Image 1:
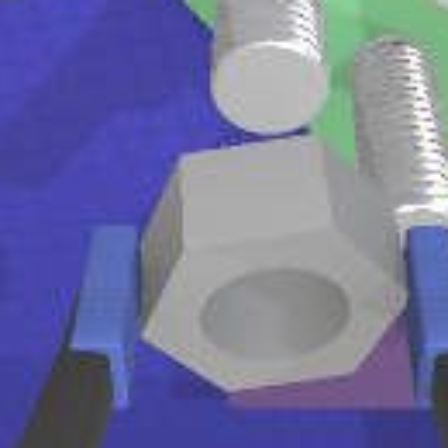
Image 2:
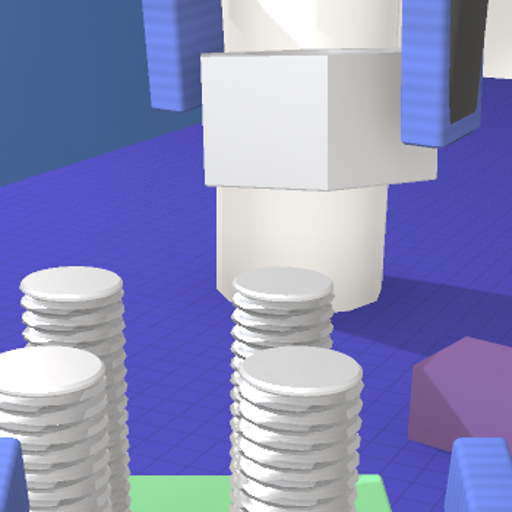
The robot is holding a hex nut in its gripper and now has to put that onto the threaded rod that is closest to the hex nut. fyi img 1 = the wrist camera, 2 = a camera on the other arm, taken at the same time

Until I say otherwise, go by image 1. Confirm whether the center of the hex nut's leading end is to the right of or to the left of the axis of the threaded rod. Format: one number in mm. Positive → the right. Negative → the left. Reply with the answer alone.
-1
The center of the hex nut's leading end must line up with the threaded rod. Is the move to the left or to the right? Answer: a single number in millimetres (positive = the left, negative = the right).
-1
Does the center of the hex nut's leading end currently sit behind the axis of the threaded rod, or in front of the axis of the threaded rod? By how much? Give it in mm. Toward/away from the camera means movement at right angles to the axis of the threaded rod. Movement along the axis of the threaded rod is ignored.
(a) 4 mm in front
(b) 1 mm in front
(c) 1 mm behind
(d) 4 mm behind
c
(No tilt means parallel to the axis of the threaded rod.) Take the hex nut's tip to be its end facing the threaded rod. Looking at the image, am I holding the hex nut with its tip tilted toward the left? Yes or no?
Yes
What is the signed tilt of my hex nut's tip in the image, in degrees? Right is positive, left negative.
-5°
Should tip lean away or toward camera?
away
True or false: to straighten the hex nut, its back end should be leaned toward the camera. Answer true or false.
true
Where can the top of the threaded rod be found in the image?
(269, 90)
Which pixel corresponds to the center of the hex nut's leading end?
(265, 222)
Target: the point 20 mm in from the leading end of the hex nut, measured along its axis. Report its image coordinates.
(275, 315)
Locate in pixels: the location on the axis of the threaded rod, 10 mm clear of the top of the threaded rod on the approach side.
(269, 123)
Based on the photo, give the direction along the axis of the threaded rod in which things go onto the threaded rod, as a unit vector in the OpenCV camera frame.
[0.00, -0.71, 0.71]
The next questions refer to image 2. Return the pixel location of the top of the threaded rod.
(300, 366)
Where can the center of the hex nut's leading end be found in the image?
(315, 174)
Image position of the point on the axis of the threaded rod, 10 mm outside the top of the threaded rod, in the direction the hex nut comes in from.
(302, 314)
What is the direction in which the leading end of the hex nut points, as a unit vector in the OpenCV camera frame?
[0.03, 0.94, 0.33]
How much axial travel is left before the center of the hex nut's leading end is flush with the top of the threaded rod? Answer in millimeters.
35 mm
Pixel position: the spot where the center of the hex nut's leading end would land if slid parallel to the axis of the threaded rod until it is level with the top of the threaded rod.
(308, 364)
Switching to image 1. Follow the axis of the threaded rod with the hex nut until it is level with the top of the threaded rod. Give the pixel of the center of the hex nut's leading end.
(266, 96)
